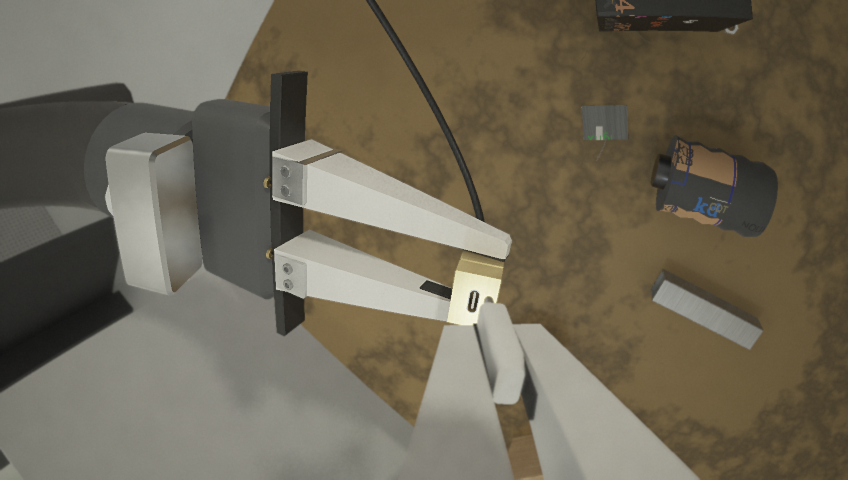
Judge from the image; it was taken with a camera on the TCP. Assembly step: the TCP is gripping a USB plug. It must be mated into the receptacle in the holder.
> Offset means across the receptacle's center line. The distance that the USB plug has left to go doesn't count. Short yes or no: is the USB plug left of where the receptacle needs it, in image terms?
No

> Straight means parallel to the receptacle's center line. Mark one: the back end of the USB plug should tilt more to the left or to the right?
left

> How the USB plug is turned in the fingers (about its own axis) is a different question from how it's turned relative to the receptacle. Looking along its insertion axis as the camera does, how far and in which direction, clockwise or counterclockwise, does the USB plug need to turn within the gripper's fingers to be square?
It needs to turn 6° counterclockwise in the fingers.

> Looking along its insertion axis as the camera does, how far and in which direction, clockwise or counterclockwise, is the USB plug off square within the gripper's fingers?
It's 6° clockwise off square in the fingers.

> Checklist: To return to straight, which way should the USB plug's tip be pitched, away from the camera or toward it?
The tip should be pitched 10° toward the camera.

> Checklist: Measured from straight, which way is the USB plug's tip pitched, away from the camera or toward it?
The tip is pitched 10° away from the camera.

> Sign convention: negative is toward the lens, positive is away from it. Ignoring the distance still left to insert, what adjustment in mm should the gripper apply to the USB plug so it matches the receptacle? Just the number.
17.8

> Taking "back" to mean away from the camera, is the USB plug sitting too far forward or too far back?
too far forward

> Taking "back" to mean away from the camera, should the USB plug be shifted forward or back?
back
